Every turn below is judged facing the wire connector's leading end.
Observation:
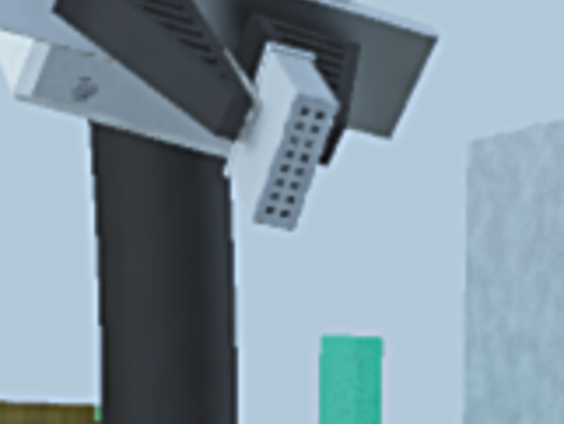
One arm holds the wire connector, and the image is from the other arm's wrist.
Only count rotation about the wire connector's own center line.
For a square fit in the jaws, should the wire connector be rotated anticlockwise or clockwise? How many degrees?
Clockwise, 4 degrees

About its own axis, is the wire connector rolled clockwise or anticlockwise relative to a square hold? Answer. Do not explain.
Anticlockwise
